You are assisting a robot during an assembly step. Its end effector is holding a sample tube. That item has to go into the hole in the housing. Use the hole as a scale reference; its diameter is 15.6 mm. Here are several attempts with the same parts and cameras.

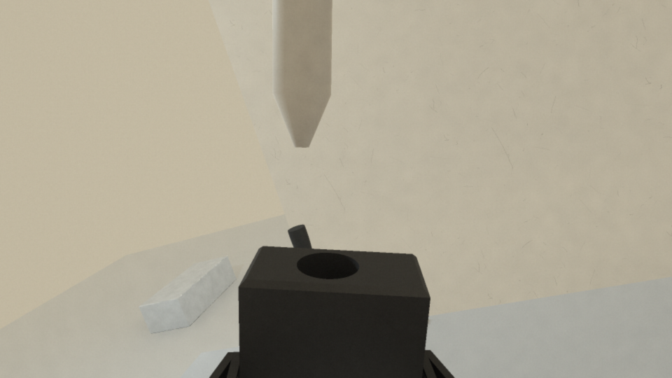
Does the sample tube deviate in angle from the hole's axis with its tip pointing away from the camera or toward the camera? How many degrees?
Toward, 8°
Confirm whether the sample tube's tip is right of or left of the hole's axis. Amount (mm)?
Left, 7.5 mm
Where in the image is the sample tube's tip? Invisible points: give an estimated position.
(301, 147)

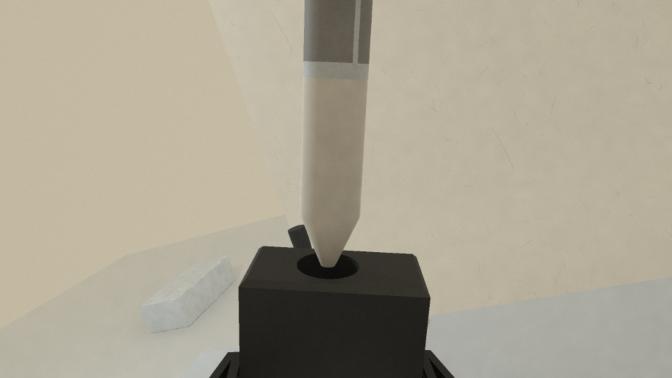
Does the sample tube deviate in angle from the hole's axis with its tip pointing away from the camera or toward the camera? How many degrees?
0°
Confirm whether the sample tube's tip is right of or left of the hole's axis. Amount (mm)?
0.0 mm
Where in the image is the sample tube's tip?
(328, 264)

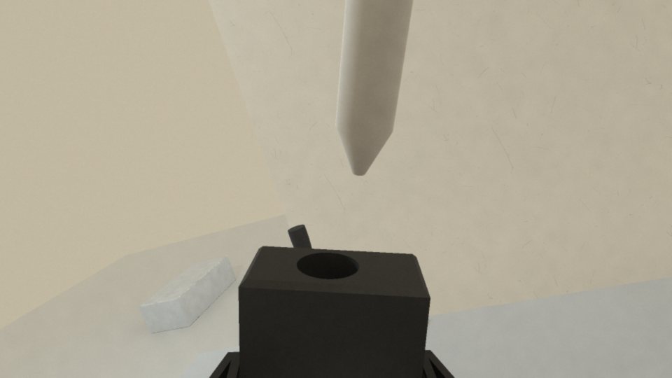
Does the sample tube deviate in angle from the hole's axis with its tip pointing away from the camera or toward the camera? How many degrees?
Away, 16°
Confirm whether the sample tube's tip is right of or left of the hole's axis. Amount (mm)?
Right, 6.7 mm
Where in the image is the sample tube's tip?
(358, 172)

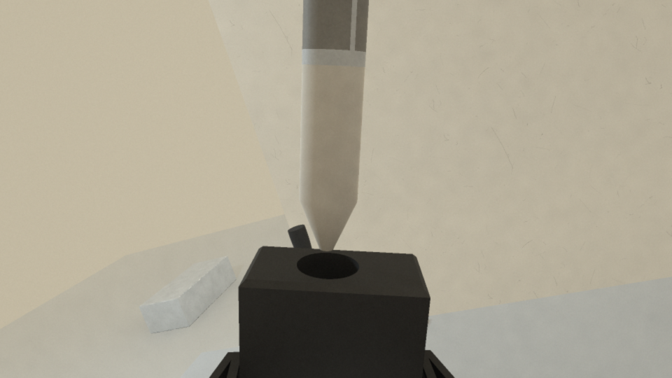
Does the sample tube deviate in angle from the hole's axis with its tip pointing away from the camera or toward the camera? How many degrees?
0°
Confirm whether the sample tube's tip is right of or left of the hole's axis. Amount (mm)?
Left, 0.6 mm
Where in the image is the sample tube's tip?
(326, 248)

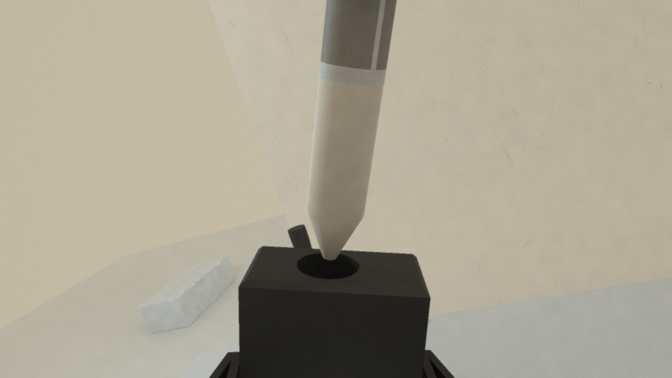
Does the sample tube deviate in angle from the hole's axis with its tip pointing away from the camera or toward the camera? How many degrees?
Away, 7°
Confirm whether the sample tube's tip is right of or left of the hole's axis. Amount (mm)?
Right, 0.3 mm
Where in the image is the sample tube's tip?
(329, 256)
